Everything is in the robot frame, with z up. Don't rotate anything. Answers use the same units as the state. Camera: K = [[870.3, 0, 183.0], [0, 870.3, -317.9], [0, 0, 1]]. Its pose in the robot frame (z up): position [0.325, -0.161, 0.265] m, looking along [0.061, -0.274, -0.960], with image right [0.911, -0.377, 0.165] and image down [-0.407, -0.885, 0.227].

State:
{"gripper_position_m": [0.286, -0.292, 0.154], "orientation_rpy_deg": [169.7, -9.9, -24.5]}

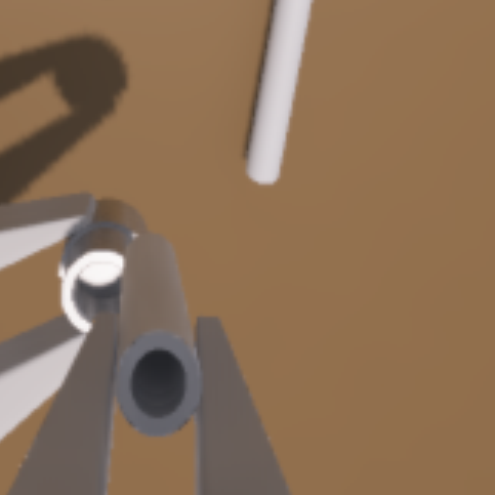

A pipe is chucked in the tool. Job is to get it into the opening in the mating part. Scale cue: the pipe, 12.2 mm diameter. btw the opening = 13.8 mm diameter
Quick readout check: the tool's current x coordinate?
0.286 m

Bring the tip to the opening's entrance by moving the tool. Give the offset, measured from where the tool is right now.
[-0.020, -0.021, -0.019]
